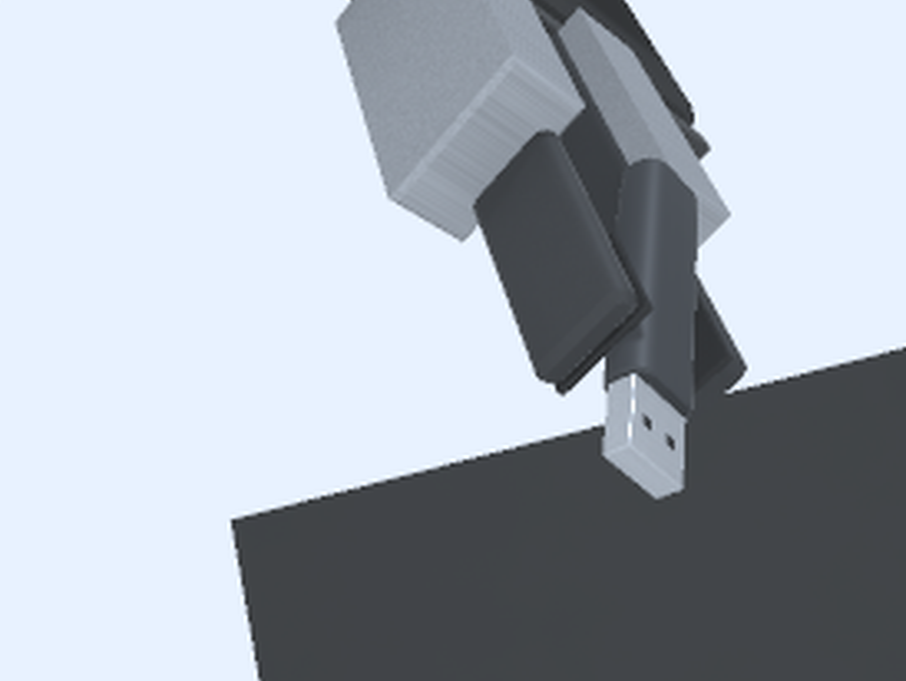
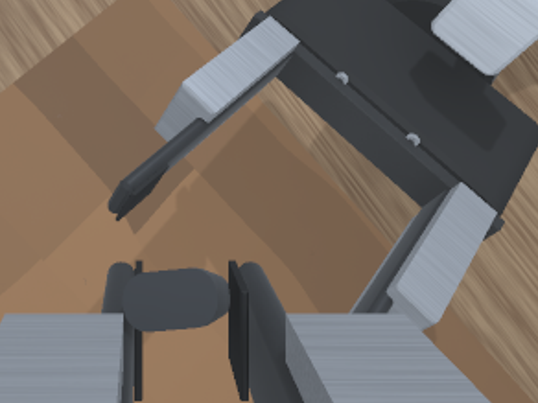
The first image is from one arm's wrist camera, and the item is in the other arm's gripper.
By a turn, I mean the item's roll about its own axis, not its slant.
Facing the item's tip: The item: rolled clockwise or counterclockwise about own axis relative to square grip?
clockwise
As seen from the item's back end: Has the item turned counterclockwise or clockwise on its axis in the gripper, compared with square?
counterclockwise
